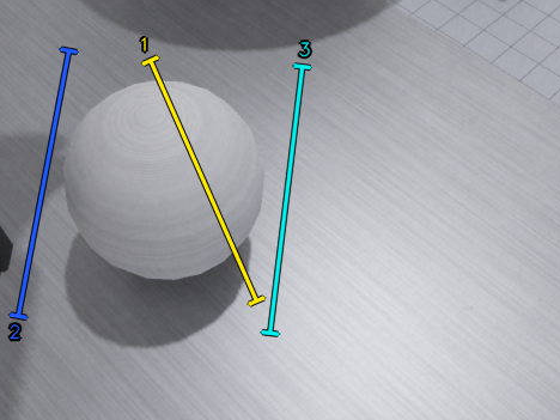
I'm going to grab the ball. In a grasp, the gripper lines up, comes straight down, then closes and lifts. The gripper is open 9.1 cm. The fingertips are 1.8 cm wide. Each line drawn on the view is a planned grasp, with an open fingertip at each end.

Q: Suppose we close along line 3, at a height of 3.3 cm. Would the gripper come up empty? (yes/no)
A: yes
